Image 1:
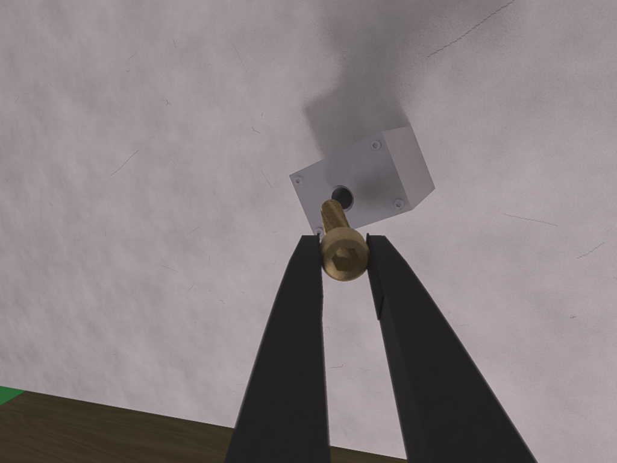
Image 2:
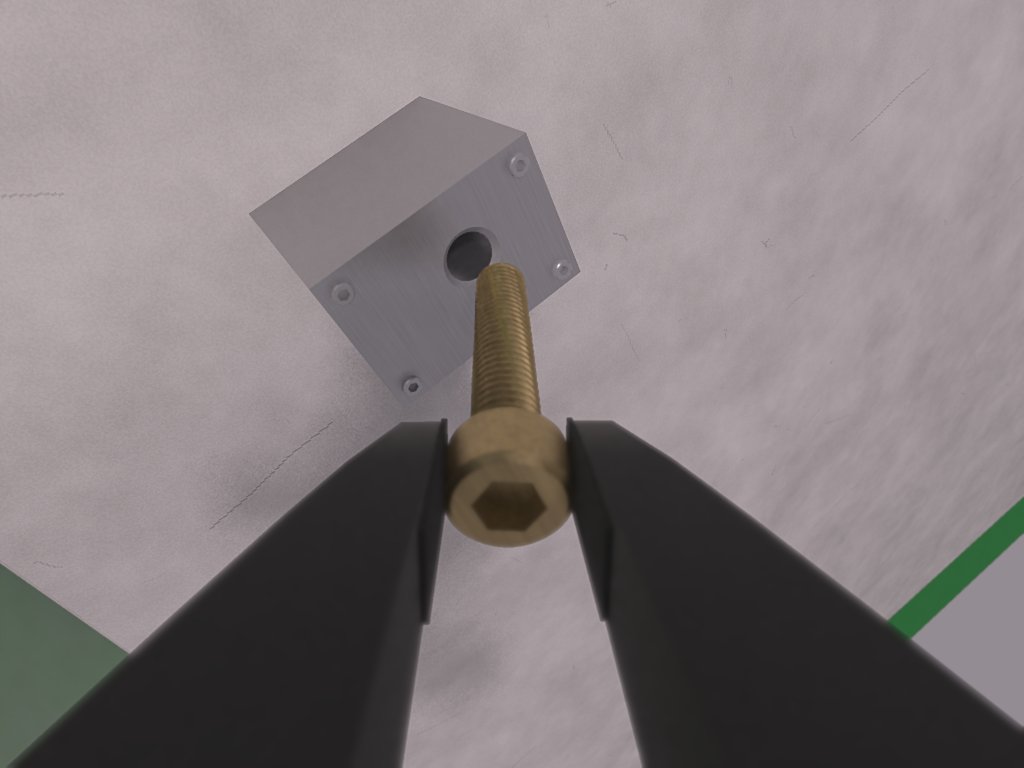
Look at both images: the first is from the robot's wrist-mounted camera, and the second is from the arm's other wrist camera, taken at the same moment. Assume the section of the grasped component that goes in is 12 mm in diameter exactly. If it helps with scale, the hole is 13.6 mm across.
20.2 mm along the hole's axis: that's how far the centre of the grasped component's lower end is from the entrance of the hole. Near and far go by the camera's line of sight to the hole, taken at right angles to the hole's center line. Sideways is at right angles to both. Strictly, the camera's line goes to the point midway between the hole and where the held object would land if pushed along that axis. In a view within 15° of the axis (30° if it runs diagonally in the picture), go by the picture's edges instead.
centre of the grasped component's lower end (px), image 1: (331, 209)
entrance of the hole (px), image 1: (340, 199)
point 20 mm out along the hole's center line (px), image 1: (325, 206)
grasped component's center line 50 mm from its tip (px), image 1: (339, 239)
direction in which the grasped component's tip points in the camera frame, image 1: [-0.02, -0.31, 0.95]
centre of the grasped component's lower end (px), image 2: (500, 284)
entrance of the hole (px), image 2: (472, 258)
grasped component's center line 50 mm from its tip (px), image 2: (505, 409)
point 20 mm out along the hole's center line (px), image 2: (512, 286)
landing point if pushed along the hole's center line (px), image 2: (461, 257)
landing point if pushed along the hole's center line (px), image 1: (345, 201)
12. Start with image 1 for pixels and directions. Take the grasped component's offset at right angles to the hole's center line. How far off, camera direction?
2.2 mm too close to the camera.
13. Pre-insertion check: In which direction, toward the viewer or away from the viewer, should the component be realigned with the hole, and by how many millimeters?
Away from the viewer, 2.2 mm
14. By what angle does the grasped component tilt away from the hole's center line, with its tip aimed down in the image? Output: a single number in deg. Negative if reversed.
-15
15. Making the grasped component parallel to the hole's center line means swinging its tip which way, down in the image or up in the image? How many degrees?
down, 15°
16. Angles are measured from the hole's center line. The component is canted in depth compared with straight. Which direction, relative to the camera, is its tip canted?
Away from the camera
